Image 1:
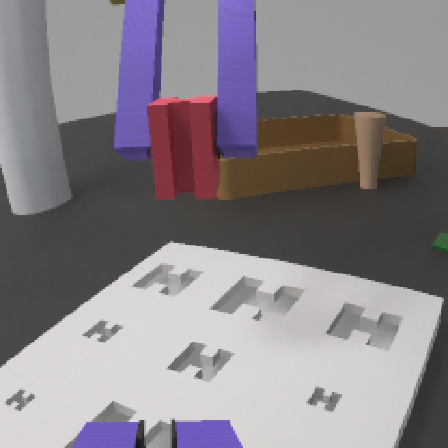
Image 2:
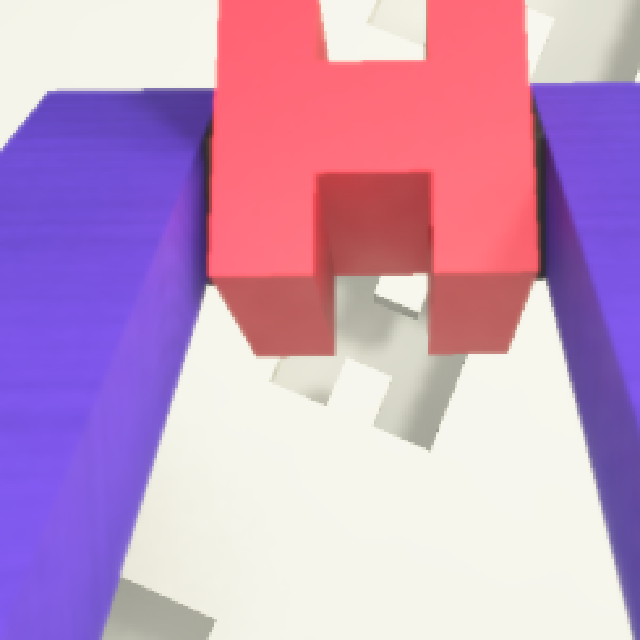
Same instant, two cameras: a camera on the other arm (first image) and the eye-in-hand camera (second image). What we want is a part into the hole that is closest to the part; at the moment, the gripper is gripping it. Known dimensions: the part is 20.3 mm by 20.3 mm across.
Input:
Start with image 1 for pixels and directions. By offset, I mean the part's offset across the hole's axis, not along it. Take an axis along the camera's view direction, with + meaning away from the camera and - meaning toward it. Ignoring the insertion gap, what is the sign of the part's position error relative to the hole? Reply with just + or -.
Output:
+

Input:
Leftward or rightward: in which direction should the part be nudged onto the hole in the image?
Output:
Leftward

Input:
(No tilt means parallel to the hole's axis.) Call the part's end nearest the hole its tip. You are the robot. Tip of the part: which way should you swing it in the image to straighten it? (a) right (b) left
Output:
a
